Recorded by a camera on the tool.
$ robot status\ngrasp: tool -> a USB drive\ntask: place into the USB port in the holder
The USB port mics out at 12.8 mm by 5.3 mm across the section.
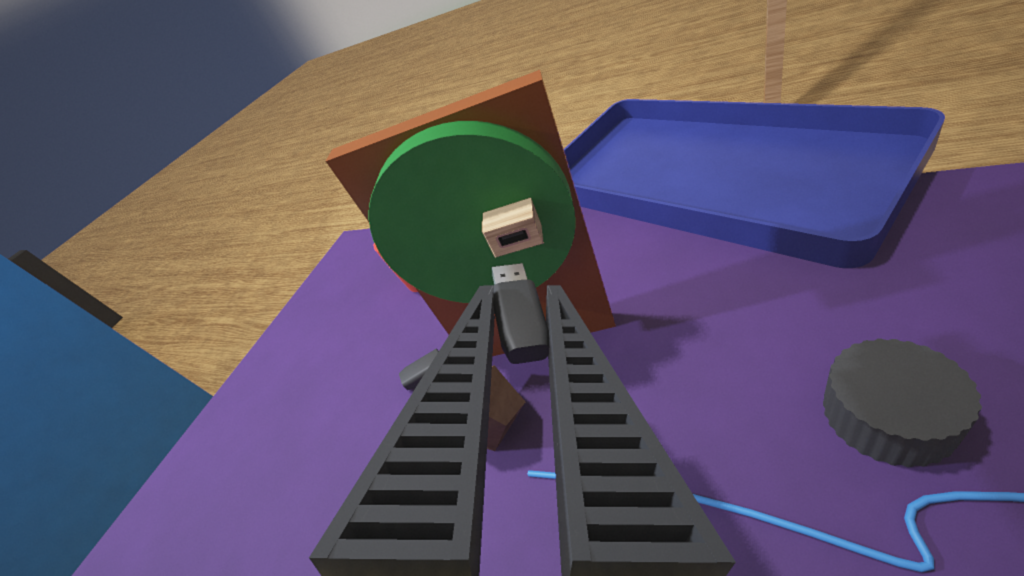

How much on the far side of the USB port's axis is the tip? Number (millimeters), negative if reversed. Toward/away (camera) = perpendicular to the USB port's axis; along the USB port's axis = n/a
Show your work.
Tip at (507, 269), USB port at (513, 238)
Gap along the axis ≈ 24.9 mm
Pushed straight in, it lands at (506, 231)
Its miss has a component of 7.2 px nearer to the camera
Scale that way ≈ 1.87 px/mm
Offset = 7.2 / 1.87 = 3.9 mm
Final answer: -3.9
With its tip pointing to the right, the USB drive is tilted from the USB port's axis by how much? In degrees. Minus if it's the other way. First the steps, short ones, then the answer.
Tip at (507, 269)
30 mm back along its center line: (521, 326)
If it were straight, that would be at (508, 327)
The difference has a component of 13.0 px to the right
At about 2.94 px/mm, that's 13.0 / 2.94 = 4.4 mm
Its back end leans asin(4.4 / 30) = 8° that way, so its tip points to the left
Final answer: -8
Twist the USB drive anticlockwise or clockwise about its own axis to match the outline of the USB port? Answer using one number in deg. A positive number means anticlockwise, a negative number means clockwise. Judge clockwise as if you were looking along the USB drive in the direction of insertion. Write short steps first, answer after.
Across its tip, its midline runs from (492, 271) to (522, 267)
Matched to the USB port, that would run from (493, 274) to (521, 263)
So it's rolled about 19° clockwise
Final answer: 19
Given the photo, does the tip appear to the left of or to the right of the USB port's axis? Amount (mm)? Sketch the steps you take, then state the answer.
Tip at (507, 269), USB port at (513, 238)
Gap along the axis ≈ 24.9 mm
Pushed straight in, it lands at (506, 231)
Its miss has a component of 6.5 px to the left
Scale that way ≈ 2.31 px/mm
Offset = 6.5 / 2.31 = 2.8 mm
Final answer: 2.8 mm left
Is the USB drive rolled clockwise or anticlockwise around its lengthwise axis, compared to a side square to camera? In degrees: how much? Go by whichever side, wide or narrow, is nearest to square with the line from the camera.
10° clockwise
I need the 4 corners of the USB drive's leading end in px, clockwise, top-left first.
(491, 266), (522, 263), (522, 271), (492, 275)
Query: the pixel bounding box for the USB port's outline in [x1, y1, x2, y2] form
[497, 229, 529, 246]
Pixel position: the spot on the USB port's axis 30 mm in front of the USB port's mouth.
(515, 285)
